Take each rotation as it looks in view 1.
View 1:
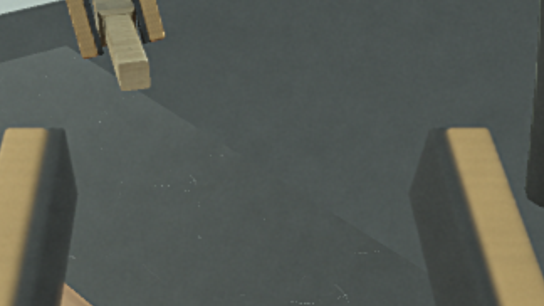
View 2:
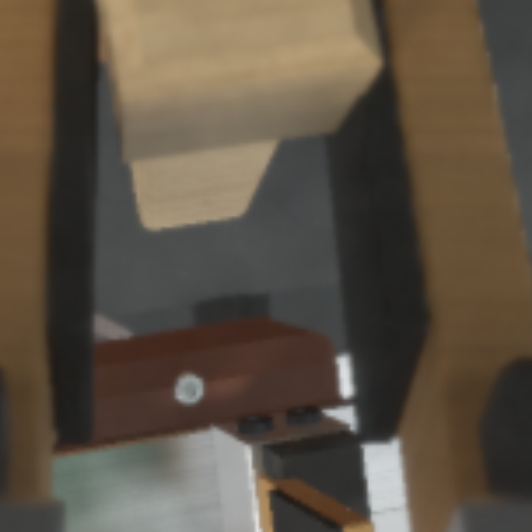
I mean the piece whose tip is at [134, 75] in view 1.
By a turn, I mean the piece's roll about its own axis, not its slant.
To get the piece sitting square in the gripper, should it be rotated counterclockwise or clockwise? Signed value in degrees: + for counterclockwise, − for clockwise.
8.8
